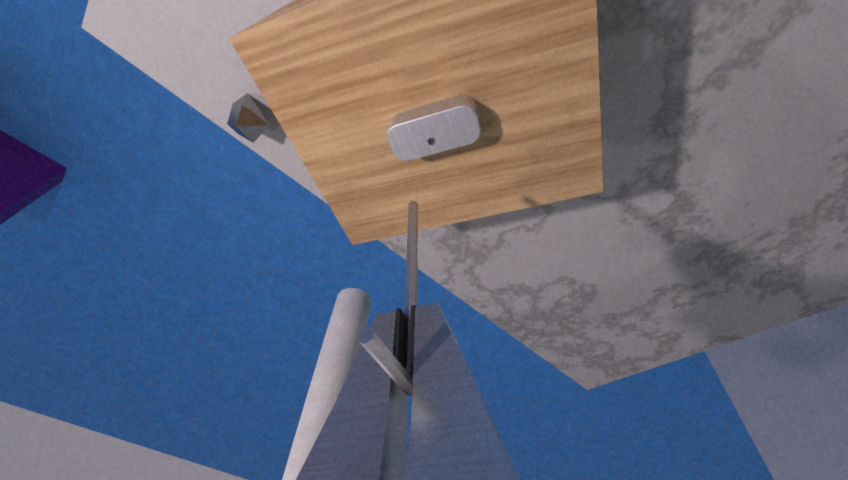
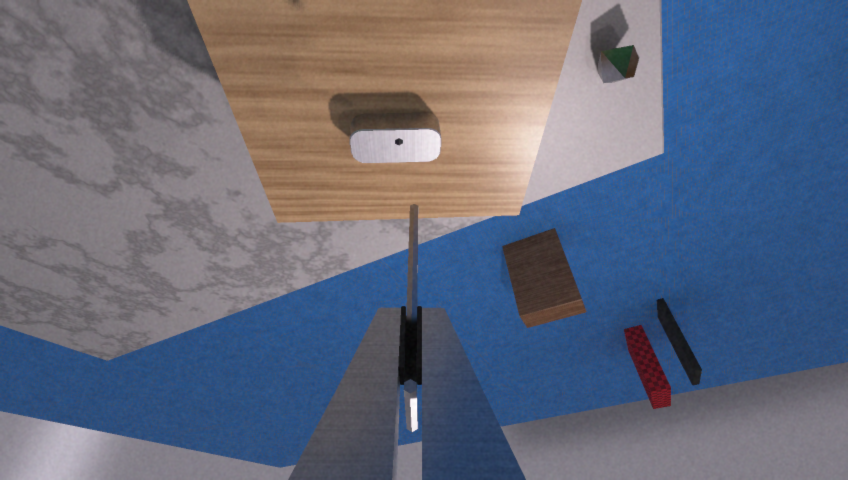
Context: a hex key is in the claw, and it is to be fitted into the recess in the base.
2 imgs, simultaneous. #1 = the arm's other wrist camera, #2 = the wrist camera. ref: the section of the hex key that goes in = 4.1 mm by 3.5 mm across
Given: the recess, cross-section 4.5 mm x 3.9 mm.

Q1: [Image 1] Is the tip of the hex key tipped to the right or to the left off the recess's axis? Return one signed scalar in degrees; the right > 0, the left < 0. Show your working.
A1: Tip at (413, 203)
50 mm back along its center line: (411, 300)
If it were straight, that would be at (399, 294)
The difference has a component of 12.8 px to the right
At about 3.07 px/mm, that's 12.8 / 3.07 = 4.2 mm
Its rear end leans asin(4.2 / 50) = 5° that way, so its tip points to the left
Answer: -5
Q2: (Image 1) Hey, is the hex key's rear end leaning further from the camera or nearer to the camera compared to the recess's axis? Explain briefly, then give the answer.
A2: Tip at (413, 203)
50 mm back along its center line: (411, 300)
If it were straight, that would be at (399, 294)
The difference has a component of 4.8 px further from the camera
At about 1.98 px/mm, that's 4.8 / 1.98 = 2.4 mm
Its rear end leans asin(2.4 / 50) = 3° that way, so its tip points nearer to the camera
Answer: Further
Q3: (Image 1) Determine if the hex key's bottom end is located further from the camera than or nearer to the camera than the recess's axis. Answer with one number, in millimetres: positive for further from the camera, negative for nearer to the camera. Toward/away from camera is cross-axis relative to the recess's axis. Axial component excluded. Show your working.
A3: Image 1: tip at (413, 203), recess at (431, 141)
Image 2: tip at (414, 207), recess at (398, 141)
Let g be the gap along the axis, d the offset away from image 1's camera, and s the offset to the right in image 1
s ≈ -4.4 mm
In image 1 it looks 25.9 mm out along the axis: 0.45 g + 0.89 d + 0.02 s = 25.9
In image 2 it looks 26.8 mm out along the axis: 0.57 g - 0.74 d - 0.35 s = 26.8
Solving: g = 49.6 mm, d = 4.1 mm
Answer: 4.1
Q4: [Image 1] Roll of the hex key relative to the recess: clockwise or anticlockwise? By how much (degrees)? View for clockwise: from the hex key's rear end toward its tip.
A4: Hard to tell from this view: somewhere between 27 deg clockwise and 5 deg anticlockwise. A closer look or another angle would help.
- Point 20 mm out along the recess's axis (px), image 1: (429, 161)
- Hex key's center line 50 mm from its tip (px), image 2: (412, 303)
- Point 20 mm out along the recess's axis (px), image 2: (399, 166)
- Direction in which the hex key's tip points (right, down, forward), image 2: [0.00, -0.71, 0.70]
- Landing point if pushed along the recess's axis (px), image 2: (410, 138)
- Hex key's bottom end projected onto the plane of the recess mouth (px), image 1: (422, 147)
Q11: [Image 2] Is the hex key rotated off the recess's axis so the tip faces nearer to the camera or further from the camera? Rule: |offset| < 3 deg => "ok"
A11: Further
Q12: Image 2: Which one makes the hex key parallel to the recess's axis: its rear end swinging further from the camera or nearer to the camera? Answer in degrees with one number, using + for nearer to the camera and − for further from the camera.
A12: -5
